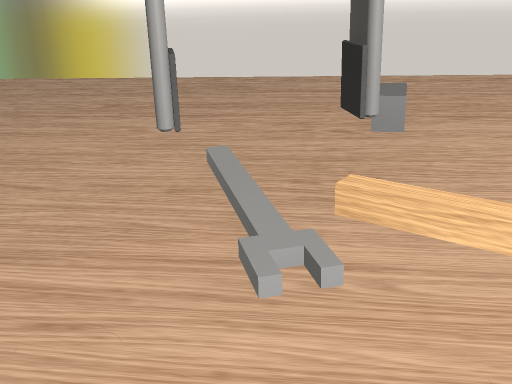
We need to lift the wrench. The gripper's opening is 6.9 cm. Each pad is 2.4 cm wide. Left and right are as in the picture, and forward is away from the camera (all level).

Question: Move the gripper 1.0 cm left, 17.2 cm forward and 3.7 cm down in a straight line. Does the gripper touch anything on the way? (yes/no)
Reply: no
